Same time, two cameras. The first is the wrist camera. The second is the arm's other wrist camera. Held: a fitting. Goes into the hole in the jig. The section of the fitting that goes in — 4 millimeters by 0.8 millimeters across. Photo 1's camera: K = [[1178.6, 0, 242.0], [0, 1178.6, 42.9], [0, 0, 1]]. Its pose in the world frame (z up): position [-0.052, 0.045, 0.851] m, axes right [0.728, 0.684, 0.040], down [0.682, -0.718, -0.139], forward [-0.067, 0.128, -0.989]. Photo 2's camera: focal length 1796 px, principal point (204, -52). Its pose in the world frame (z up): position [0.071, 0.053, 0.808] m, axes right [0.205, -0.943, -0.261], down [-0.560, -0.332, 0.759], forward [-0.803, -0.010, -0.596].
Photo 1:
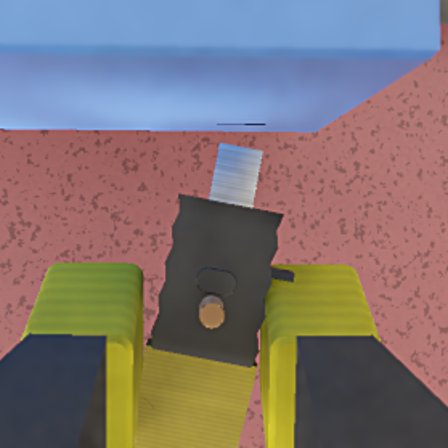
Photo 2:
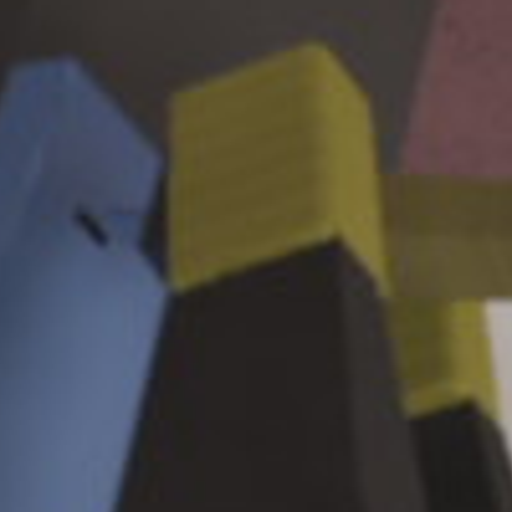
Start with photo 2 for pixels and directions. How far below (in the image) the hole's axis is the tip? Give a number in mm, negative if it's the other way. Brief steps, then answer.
Tip at (113, 226), hole at (92, 227)
Gap along the axis ≈ 2.1 mm
Pushed straight in, it lands at (91, 227)
Its miss has a component of 0.1 px down in the image
Scale that way ≈ 13.03 px/mm
Offset = 0.1 / 13.03 = 0.0 mm
Final answer: 0.0
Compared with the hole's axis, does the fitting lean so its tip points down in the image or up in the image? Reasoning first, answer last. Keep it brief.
Tip at (113, 226)
30 mm back along its center line: (493, 241)
If it were straight, that would be at (467, 203)
The difference has a component of 40.3 px down in the image
At about 14.67 px/mm, that's 40.3 / 14.67 = 2.7 mm
Its back end leans asin(2.7 / 30) = 5° that way, so its tip points up in the image
Final answer: up
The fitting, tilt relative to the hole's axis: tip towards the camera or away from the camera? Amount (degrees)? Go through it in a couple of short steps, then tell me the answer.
Tip at (113, 226)
30 mm back along its center line: (493, 241)
If it were straight, that would be at (467, 203)
The difference has a component of 28.9 px away from the camera
At about 6.15 px/mm, that's 28.9 / 6.15 = 4.7 mm
Its back end leans asin(4.7 / 30) = 9° that way, so its tip points towards the camera
Final answer: 9° towards
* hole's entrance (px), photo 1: (241, 124)
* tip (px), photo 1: (241, 146)
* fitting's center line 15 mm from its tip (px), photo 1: (209, 313)
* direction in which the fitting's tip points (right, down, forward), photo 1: [0.19, -0.97, 0.13]
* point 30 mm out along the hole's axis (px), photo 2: (440, 204)
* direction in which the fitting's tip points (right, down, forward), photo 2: [-0.91, 0.03, 0.41]
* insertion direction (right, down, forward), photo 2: [-0.83, 0.14, 0.54]
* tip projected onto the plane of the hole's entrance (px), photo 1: (241, 124)
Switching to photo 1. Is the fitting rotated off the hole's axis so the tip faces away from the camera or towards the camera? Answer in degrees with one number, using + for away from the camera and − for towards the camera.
0
